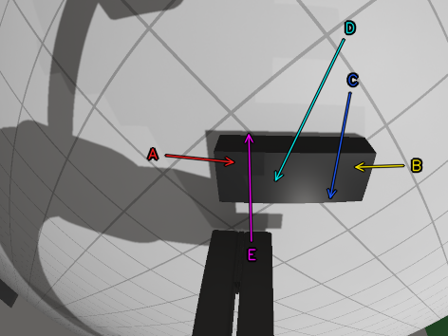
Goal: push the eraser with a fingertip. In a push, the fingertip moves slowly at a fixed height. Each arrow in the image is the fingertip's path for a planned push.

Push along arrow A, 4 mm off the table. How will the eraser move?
It slides along with almost no turn.
